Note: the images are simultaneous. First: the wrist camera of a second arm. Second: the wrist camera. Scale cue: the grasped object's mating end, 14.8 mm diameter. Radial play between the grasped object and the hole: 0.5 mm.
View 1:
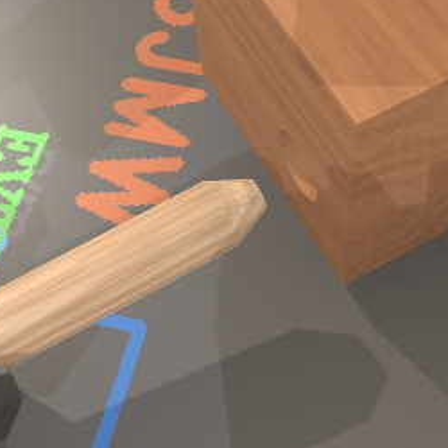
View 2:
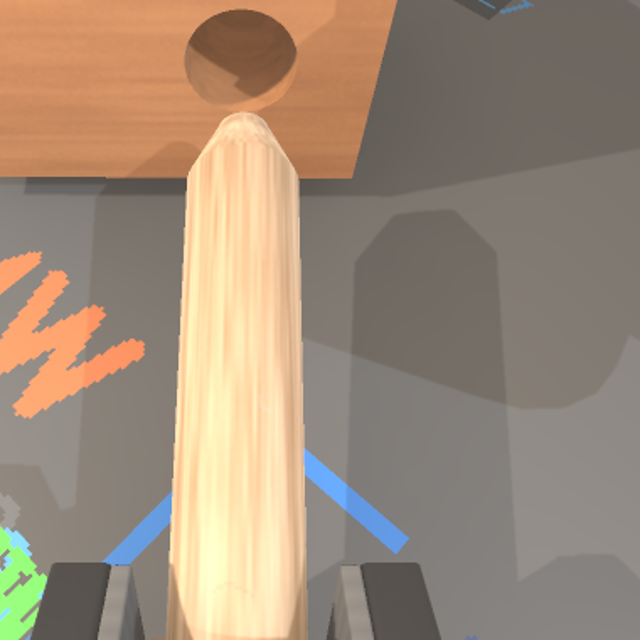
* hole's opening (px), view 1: (297, 165)
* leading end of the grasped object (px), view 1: (258, 193)
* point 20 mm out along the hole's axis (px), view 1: (211, 208)
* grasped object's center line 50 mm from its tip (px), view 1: (35, 311)
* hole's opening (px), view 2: (241, 65)
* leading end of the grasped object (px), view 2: (243, 131)
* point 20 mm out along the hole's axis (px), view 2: (240, 178)
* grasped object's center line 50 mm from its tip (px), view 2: (238, 494)
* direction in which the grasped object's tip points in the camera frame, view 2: [0.01, -0.95, 0.30]
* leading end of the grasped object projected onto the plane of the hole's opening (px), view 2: (243, 80)
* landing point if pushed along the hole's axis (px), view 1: (298, 173)
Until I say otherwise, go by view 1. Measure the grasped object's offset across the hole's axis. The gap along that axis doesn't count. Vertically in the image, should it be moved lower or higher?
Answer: Higher
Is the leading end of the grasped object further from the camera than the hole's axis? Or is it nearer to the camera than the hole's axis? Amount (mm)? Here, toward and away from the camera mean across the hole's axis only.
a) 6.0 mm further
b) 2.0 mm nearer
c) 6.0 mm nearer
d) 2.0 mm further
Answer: d
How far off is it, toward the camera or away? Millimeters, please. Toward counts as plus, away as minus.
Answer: -2.0 mm
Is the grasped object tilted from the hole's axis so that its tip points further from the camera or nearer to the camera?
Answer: nearer
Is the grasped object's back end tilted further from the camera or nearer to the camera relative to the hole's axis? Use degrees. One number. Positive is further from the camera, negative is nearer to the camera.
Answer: 4
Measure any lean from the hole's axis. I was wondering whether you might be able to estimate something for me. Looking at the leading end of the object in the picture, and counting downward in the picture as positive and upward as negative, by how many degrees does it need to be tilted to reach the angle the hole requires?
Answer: +2°
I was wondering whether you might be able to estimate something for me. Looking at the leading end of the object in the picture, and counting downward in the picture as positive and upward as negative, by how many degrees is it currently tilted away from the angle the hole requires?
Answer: -2°
